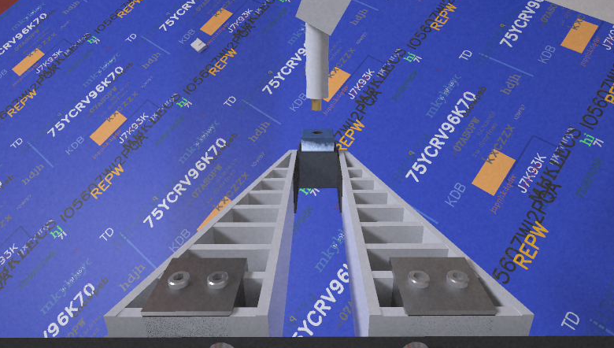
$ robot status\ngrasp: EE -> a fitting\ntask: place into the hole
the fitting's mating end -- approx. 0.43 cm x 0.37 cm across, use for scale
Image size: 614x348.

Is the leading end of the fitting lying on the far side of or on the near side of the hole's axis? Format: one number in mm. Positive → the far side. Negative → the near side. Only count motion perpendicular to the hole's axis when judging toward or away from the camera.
0

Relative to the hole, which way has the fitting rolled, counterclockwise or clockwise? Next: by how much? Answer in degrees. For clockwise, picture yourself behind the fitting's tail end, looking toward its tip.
Unclear from this view: somewhere between 18° clockwise and 30° counterclockwise. A closer look or another angle would help.

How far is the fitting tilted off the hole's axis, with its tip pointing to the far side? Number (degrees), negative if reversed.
0

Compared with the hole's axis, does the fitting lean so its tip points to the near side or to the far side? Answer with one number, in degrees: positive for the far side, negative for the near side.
0

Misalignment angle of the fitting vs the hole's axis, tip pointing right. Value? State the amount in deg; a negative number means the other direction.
0
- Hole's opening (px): (317, 132)
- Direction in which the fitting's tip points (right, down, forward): [0.01, 0.94, 0.35]
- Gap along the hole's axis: 10 mm
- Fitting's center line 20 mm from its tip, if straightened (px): (317, 62)
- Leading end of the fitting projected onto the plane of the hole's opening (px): (317, 132)
